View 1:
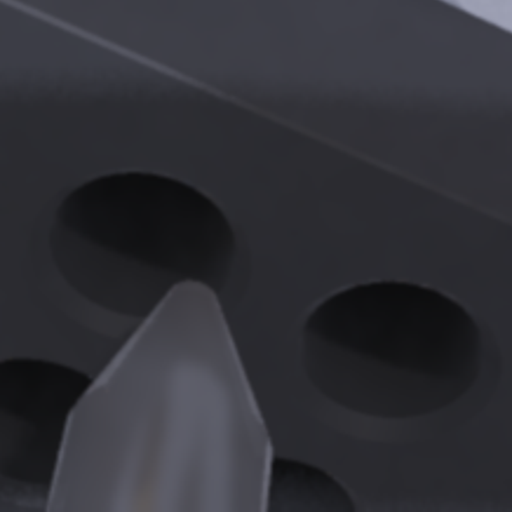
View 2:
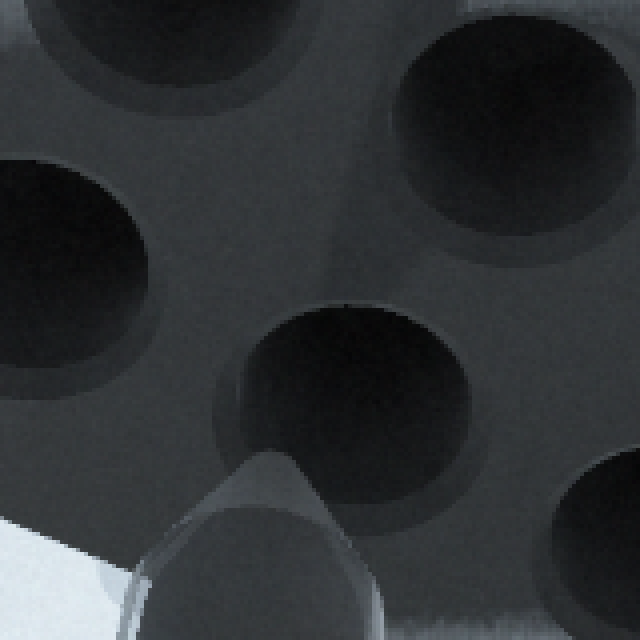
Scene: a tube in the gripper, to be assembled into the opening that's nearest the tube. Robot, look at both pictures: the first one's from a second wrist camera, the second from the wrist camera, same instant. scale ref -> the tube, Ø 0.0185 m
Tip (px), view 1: (192, 297)
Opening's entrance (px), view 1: (140, 258)
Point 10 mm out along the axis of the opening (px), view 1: (125, 330)
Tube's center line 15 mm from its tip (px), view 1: (170, 428)
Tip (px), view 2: (270, 476)
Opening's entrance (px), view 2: (352, 420)
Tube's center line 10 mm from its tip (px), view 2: (260, 560)
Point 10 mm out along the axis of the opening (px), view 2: (344, 507)
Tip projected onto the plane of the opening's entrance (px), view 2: (277, 426)
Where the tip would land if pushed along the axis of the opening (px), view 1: (198, 255)
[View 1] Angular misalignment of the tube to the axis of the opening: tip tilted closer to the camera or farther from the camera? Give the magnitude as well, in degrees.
5° closer
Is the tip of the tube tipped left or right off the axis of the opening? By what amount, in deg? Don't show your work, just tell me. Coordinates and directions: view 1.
1° right
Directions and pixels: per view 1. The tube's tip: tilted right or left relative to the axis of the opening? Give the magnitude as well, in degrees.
1° right
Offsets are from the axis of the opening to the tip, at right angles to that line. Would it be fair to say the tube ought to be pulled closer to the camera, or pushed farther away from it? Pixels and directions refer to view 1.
pushed
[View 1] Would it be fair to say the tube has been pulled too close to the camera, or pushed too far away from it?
pulled
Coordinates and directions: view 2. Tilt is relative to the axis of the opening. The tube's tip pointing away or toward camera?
away
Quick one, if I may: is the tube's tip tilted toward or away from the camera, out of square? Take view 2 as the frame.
Away
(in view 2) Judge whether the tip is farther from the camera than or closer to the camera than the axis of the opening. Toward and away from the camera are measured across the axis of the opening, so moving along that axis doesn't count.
Farther
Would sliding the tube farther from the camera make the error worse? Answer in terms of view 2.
Yes
